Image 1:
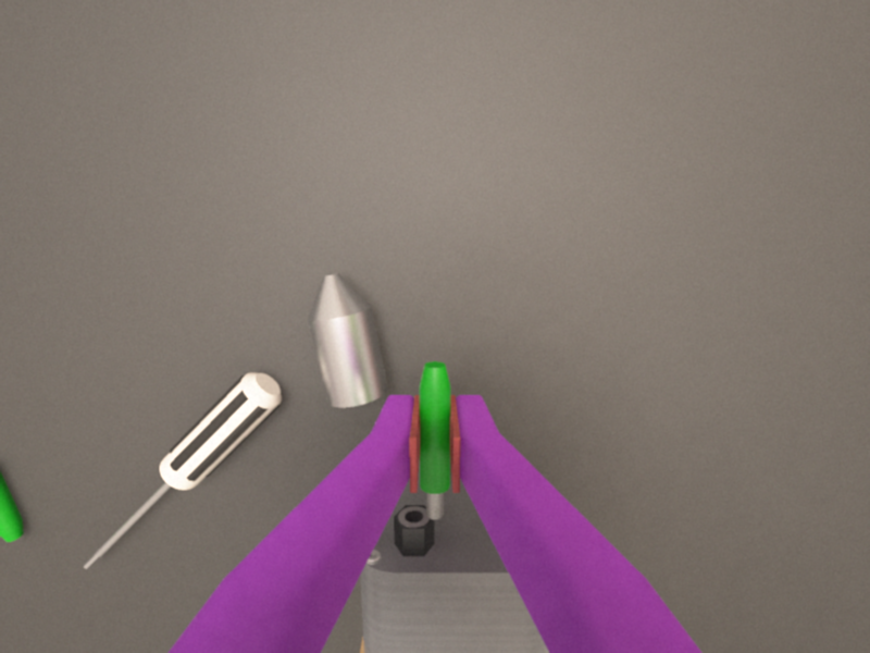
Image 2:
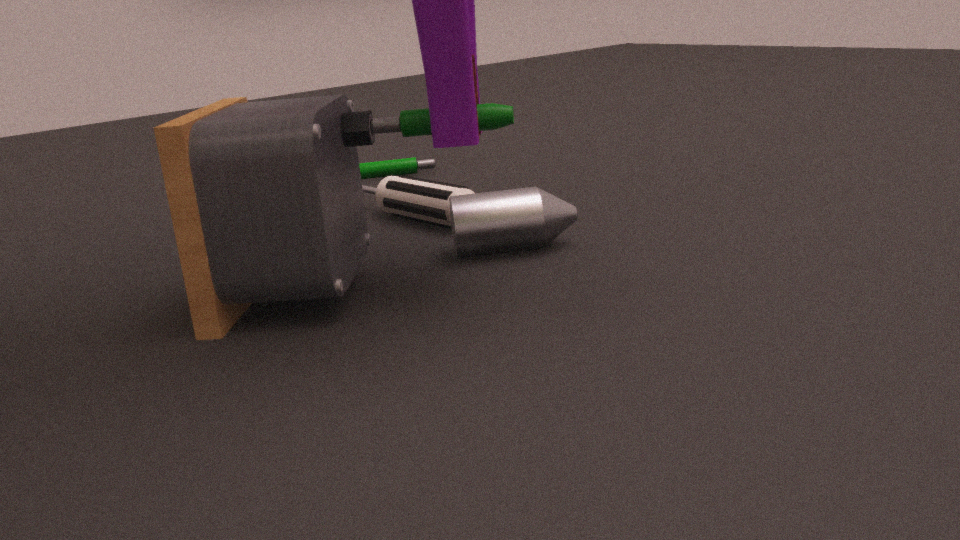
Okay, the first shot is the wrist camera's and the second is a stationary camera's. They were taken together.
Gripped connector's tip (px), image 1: (435, 515)
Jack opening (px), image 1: (414, 516)
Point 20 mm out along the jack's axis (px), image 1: (413, 460)
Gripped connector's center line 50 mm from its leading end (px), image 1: (435, 366)
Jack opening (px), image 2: (371, 127)
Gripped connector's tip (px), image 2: (372, 126)
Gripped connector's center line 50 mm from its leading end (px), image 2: (511, 115)
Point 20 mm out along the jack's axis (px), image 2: (425, 123)
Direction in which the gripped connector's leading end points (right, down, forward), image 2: [-1.00, 0.07, 0.07]
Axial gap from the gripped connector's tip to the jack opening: 1.5 mm
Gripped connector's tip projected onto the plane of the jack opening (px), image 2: (367, 126)
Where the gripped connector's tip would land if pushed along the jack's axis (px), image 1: (435, 519)

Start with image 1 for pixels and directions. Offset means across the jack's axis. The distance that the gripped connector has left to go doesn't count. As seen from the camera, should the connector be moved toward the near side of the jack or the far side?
far

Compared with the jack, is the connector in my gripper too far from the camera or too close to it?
It's too close to the camera.

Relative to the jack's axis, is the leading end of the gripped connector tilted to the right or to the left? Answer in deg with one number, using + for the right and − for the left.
0

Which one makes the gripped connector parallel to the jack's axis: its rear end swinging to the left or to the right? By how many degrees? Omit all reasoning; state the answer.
0°

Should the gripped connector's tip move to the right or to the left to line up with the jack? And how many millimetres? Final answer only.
Left, 6.7 mm
